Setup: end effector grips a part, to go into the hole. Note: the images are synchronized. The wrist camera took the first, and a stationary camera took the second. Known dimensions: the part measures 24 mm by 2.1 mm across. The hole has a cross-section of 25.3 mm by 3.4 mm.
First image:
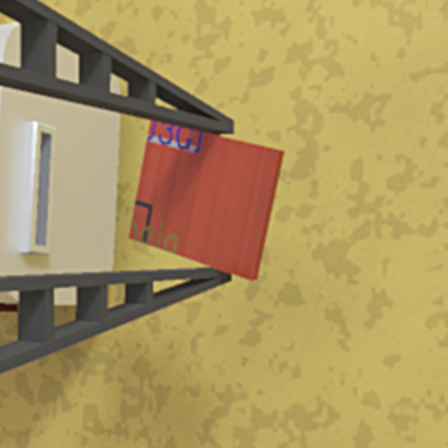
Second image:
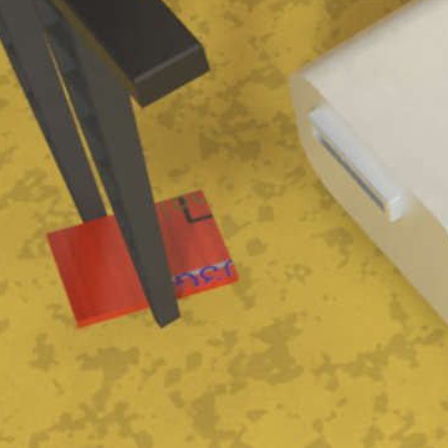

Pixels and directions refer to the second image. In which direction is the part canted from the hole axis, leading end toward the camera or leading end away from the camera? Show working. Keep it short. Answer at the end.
If it were straight, the part would be seen about 78° from end-on
It's seen about 82° from end-on
Its rear end leans 82 - 78 = 4° away from the camera, so its leading end points toward the camera
=> toward
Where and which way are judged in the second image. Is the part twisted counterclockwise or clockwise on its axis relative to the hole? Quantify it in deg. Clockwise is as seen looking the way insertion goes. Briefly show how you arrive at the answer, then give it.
Across its leading end, its midline runs from (202, 193) to (238, 277)
Matched to the hole, that would run from (202, 189) to (239, 281)
So it's rolled about 5° counterclockwise
=> counterclockwise, 5°
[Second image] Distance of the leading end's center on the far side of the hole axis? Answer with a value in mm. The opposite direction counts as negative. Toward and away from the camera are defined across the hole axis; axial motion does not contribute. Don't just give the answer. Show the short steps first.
The second image: leading end at (220, 234), hole at (347, 168)
The first image: leading end at (142, 179), hole at (43, 188)
Let g be the gap along the axis, d the offset away from the second image's camera, and s the offset downward in the second image
s ≈ -2.4 mm
In the second image it looks 28.1 mm out along the axis: 0.96 g + 0.28 d = 28.1
In the first image it looks -0.8 mm across the axis (down is positive): 0.7 d - 0.71 s = -0.8
Solving: g = 30.3 mm, d = -3.6 mm
=> -3.6
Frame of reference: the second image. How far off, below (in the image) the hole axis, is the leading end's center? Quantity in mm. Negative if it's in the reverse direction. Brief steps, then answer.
Leading end at (220, 234), hole at (347, 168)
Gap along the axis ≈ 30.2 mm
Pushed straight in, it lands at (345, 156)
Its miss has a component of 11.7 px up in the image
Scale that way ≈ 4.96 px/mm
Offset = 11.7 / 4.96 = 2.4 mm
=> -2.4
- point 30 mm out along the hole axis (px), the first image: (154, 183)
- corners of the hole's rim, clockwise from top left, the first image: (41, 130), (52, 134), (46, 246), (35, 244)
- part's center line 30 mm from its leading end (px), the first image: (259, 213)
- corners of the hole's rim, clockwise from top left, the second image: (311, 125), (383, 203), (384, 213), (313, 135)
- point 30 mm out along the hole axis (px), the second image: (224, 246)
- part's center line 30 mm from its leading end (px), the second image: (71, 277)
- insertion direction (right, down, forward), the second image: [0.80, -0.51, 0.30]
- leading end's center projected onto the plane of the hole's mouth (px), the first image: (29, 185)
